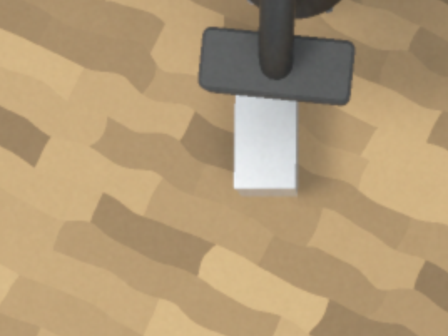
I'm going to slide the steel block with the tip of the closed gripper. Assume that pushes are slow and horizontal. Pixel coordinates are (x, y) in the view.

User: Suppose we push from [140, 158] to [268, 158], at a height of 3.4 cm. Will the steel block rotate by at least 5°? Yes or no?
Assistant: Yes
